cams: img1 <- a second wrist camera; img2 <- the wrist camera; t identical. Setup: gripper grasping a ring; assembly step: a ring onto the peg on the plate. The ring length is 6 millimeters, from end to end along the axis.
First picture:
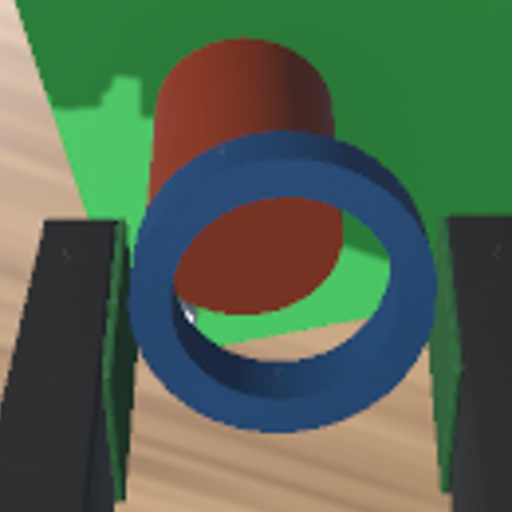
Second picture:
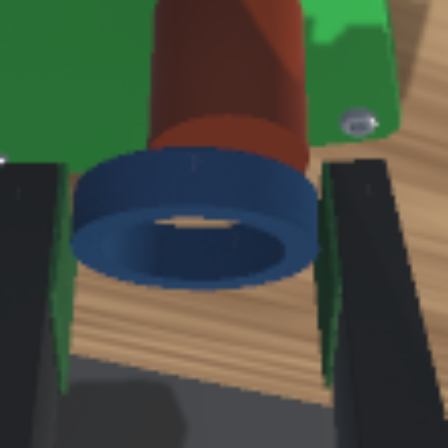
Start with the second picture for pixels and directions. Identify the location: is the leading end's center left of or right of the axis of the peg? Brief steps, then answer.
Leading end at (197, 194), peg at (228, 162)
Gap along the axis ≈ 4.1 mm
Pushed straight on, it lands at (197, 162)
Its miss has a component of 30.2 px left
Scale that way ≈ 9.47 px/mm
Offset = 30.2 / 9.47 = 3.2 mm
So: Left
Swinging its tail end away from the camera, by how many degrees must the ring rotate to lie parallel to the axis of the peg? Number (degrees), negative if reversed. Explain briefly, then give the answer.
If it were straight, the ring would be seen about 58° from end-on
It's seen about 68° from end-on
Its tail end leans 68 - 58 = 10° farther from the camera, so its leading end points closer to the camera
So: -10
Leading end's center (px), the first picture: (282, 266)
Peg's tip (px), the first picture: (244, 238)
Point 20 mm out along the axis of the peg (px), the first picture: (244, 393)
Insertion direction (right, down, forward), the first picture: [-0.10, -0.51, 0.85]
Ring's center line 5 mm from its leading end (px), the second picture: (195, 240)
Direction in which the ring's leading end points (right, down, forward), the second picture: [-0.01, -0.88, 0.47]
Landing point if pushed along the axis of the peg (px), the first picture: (281, 237)
